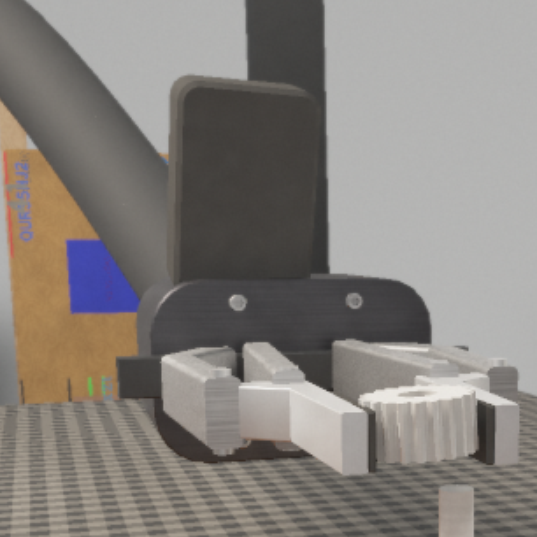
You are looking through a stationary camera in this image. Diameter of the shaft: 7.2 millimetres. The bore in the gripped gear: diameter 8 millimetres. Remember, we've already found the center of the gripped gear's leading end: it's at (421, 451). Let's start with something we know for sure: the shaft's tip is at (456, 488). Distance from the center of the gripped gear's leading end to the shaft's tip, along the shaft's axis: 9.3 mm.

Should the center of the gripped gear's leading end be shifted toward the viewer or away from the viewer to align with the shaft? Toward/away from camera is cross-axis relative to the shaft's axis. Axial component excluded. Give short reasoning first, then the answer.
Leading end at (421, 451), shaft at (456, 488)
Gap along the axis ≈ 9.3 mm
Pushed straight on, it lands at (421, 496)
Its miss has a component of 8.4 px toward the viewer
Scale that way ≈ 1.08 px/mm
Offset = 8.4 / 1.08 = 7.8 mm
=> Away

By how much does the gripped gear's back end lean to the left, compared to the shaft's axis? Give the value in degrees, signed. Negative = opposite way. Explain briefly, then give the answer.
Leading end at (421, 451)
10 mm back along its center line: (417, 401)
If it were straight, that would be at (420, 401)
The difference has a component of 3.2 px to the left
At about 5.09 px/mm, that's 3.2 / 5.09 = 0.6 mm
Its back end leans asin(0.6 / 10) = 3° that way, so its leading end points to the right
=> +3

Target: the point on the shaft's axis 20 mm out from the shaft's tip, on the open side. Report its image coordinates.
(456, 392)

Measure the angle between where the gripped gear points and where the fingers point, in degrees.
90

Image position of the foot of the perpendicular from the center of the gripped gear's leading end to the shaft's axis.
(456, 444)

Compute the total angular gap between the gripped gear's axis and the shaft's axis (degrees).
4

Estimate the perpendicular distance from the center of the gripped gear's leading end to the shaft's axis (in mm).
10.6
